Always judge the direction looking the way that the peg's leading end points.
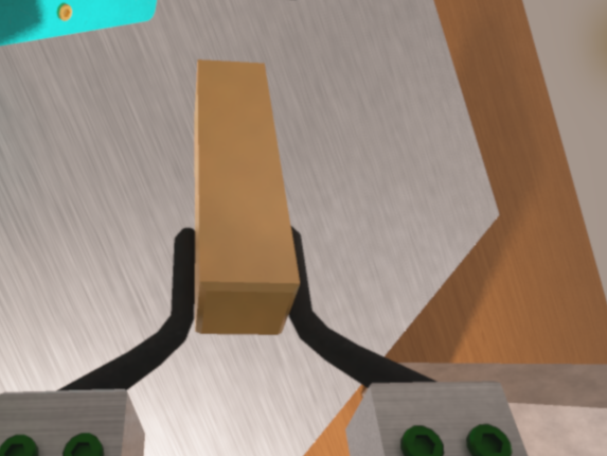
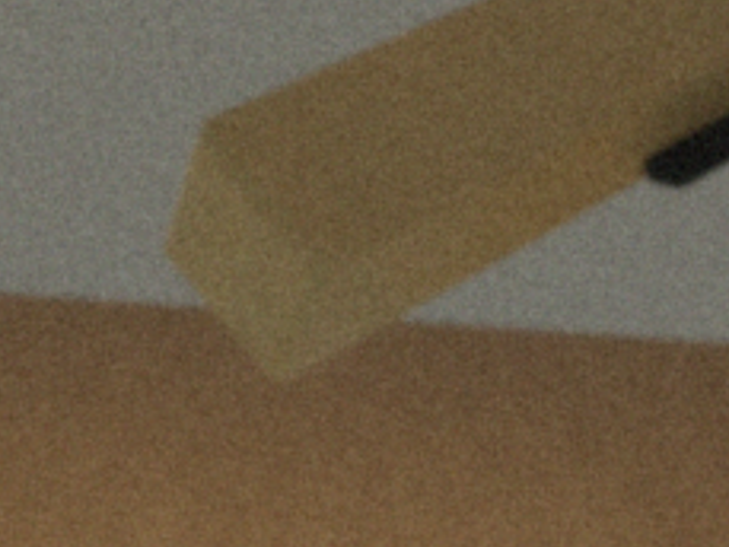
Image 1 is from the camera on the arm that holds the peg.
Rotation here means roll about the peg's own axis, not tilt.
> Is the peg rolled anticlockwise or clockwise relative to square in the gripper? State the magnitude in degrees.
6 deg clockwise

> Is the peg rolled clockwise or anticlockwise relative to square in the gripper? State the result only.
Clockwise
